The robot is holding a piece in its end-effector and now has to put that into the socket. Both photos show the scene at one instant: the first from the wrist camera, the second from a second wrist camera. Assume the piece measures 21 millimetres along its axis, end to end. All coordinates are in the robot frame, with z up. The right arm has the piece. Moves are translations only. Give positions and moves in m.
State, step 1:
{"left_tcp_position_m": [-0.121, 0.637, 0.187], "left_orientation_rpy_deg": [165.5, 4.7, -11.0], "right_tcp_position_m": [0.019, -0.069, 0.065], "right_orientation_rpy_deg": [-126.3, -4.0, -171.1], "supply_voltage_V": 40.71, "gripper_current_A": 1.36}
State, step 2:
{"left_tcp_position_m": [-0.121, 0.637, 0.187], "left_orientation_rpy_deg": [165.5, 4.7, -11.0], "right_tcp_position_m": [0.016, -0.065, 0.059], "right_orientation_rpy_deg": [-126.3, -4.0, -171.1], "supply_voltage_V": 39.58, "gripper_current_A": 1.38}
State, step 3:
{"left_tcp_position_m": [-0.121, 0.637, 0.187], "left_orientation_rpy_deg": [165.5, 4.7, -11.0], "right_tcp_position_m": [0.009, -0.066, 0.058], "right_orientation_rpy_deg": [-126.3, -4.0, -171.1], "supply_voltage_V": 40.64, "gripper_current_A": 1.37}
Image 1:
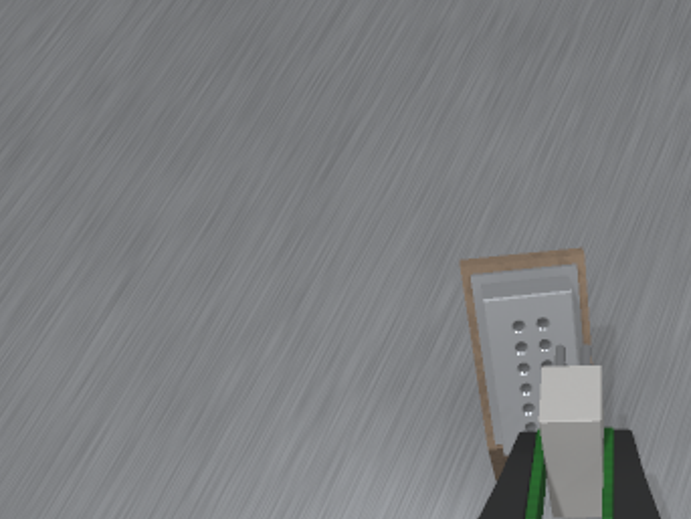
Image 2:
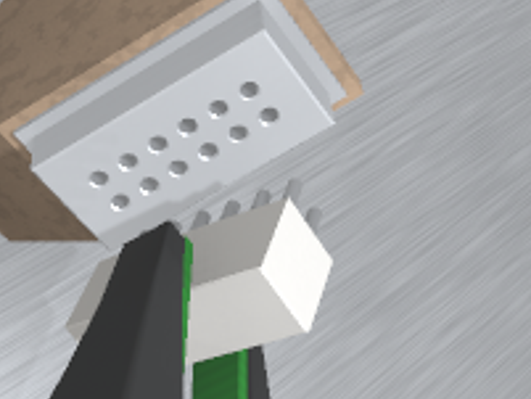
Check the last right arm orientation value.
[-126.3, -4.0, -171.1]
